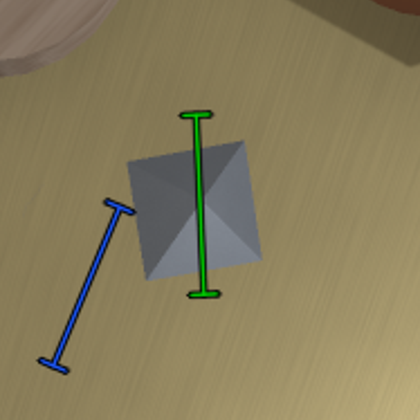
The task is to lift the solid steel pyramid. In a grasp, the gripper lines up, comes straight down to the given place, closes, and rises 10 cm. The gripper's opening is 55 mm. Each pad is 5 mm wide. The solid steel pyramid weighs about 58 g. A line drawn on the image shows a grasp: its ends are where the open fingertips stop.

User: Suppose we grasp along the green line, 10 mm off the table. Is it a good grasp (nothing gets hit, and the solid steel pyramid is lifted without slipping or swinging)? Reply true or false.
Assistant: false
